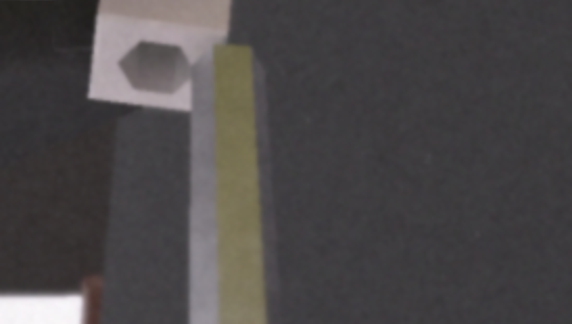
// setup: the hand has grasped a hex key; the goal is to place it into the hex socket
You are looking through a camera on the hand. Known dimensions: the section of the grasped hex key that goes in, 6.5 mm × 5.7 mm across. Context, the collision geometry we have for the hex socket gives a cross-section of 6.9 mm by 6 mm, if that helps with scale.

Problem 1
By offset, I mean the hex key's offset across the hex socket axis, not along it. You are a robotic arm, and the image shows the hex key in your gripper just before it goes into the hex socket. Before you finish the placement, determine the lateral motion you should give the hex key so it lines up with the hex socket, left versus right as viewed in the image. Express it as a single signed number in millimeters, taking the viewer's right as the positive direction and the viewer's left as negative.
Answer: -6 mm
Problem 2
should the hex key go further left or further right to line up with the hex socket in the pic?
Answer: further left
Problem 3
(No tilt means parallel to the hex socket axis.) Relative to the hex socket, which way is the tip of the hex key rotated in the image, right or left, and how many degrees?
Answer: Left, 4 degrees
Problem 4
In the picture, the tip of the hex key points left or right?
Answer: left
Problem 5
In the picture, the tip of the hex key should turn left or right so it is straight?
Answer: right
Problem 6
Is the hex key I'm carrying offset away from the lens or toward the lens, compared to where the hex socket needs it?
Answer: It's offset toward the lens.
